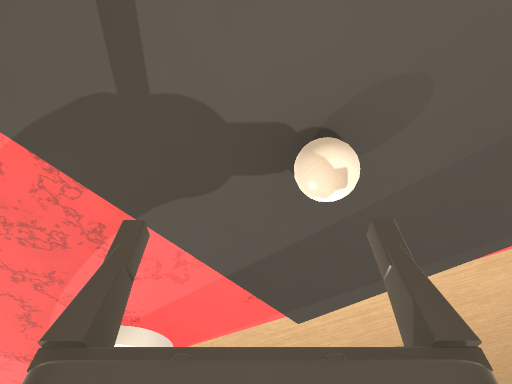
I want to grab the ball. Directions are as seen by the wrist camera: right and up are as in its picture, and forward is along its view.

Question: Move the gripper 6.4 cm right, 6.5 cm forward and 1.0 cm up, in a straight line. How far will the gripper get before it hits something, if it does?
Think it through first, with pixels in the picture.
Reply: Path of the gripper's tip: [258, 227] to [364, 197]
Height above the table: 6.2 cm to 0.5 cm
Nothing is in the way.
Answer: All the way

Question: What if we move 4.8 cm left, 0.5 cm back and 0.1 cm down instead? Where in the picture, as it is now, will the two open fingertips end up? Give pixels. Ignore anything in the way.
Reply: [13, 231] and [242, 230]

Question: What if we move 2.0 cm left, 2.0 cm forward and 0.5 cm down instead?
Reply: [119, 234] and [307, 234]

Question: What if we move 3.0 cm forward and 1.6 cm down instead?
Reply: [170, 253] and [344, 252]

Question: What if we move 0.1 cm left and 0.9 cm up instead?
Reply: [146, 204] and [367, 203]

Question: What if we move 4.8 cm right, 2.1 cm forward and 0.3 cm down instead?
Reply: [270, 228] and [457, 228]

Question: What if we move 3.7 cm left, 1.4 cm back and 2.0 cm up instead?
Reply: [24, 173] and [274, 172]
